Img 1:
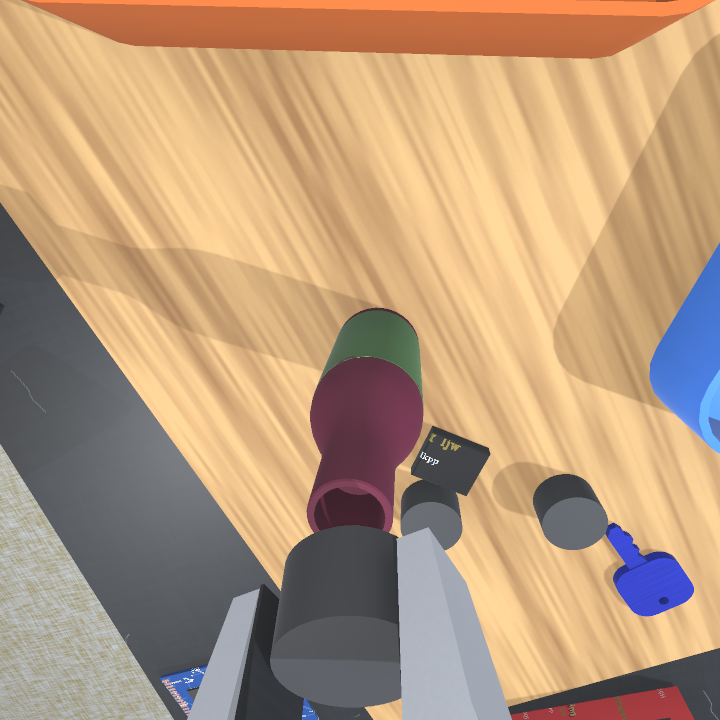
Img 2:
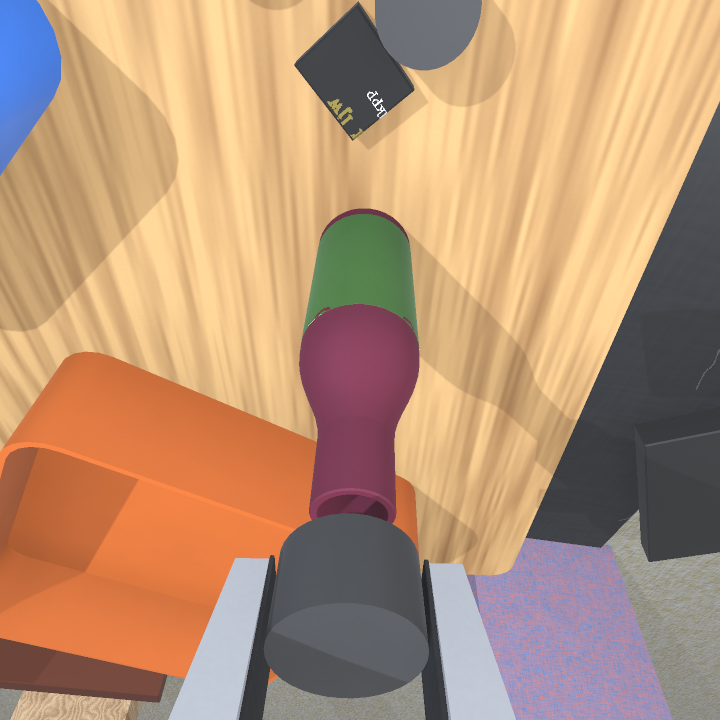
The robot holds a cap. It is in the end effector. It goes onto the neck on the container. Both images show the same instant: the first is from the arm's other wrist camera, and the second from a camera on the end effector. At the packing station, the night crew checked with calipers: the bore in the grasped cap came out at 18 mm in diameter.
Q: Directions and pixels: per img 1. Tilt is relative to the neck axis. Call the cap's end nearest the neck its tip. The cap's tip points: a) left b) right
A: a

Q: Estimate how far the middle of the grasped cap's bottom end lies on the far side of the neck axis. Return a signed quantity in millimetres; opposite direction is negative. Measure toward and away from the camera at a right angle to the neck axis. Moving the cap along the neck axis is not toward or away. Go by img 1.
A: 2.6

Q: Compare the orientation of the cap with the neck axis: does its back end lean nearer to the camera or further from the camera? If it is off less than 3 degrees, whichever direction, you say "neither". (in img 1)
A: further

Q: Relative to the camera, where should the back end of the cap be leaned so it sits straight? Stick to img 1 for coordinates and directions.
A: Toward the camera
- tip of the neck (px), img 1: (349, 517)
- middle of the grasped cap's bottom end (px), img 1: (353, 572)
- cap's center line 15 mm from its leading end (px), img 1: (351, 662)
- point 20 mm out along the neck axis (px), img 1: (335, 601)
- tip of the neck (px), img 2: (352, 515)
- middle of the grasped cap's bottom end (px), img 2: (349, 561)
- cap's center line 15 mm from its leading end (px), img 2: (346, 652)
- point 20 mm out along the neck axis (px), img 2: (347, 629)
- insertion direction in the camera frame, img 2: [0.03, -0.66, 0.75]
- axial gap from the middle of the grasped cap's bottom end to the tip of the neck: 10.7 mm
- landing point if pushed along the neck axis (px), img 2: (351, 505)
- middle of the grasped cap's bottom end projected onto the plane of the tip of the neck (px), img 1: (358, 530)

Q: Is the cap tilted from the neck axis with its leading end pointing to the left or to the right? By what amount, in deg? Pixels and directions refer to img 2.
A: left, 1 degree
